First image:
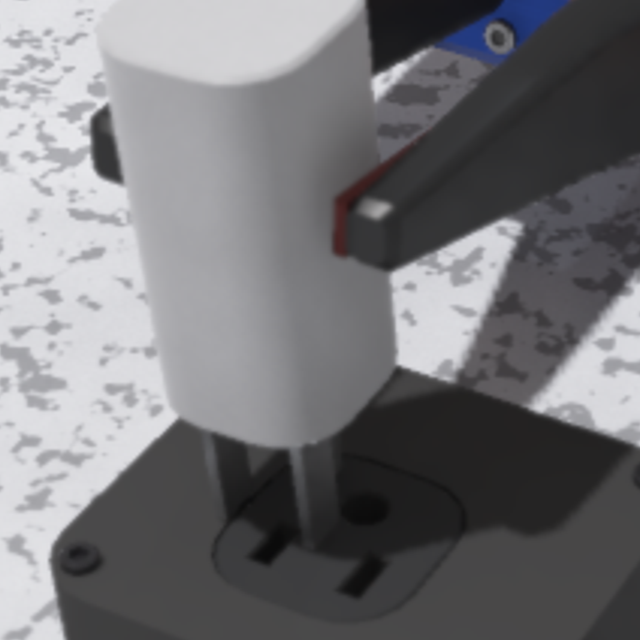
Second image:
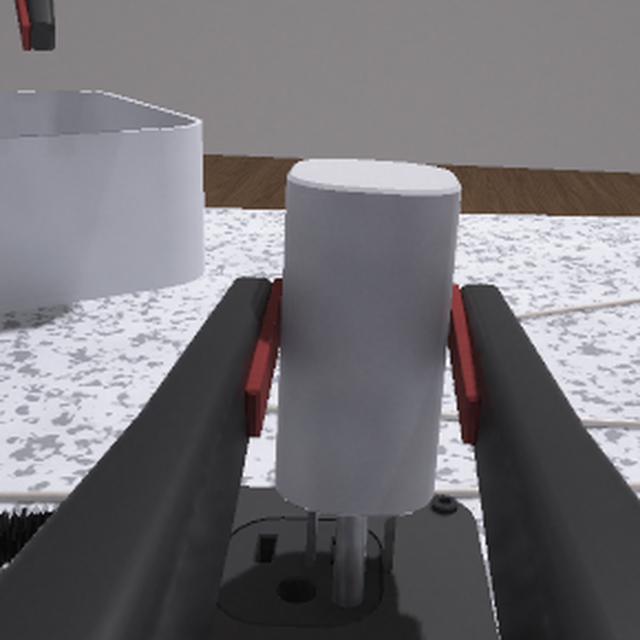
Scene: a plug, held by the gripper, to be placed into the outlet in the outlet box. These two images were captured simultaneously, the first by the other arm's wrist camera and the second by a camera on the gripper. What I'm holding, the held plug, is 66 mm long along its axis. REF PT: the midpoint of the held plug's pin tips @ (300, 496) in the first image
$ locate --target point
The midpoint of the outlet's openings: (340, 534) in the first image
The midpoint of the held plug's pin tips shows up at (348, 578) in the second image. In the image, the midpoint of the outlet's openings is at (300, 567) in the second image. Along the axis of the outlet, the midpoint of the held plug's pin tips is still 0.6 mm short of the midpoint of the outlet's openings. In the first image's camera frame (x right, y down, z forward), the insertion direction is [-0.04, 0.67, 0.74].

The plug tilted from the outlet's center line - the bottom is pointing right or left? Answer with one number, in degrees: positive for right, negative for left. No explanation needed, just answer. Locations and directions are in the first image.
+2

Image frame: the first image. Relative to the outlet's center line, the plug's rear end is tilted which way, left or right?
left

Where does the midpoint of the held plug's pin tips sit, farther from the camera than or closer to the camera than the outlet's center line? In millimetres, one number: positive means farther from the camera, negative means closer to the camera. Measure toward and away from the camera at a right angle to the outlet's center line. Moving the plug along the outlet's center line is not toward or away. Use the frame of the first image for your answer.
+7.2

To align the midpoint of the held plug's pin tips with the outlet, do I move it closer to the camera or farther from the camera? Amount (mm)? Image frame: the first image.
closer, 7.2 mm
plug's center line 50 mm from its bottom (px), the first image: (250, 143)
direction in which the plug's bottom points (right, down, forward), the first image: [0.00, 0.66, 0.75]
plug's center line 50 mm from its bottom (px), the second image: (367, 279)
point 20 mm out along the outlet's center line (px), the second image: (301, 458)
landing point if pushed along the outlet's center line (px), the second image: (348, 581)
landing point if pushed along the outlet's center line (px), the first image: (300, 499)

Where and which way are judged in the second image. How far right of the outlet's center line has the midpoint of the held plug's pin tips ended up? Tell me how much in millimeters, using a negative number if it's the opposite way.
+7.7

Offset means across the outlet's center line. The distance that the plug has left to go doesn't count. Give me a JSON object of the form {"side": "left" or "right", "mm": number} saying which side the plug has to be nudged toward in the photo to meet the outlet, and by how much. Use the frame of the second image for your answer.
{"side": "left", "mm": 7.7}

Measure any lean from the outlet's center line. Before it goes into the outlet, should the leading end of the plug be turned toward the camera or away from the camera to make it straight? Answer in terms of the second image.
away

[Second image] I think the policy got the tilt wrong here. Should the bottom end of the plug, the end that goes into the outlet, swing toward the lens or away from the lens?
away
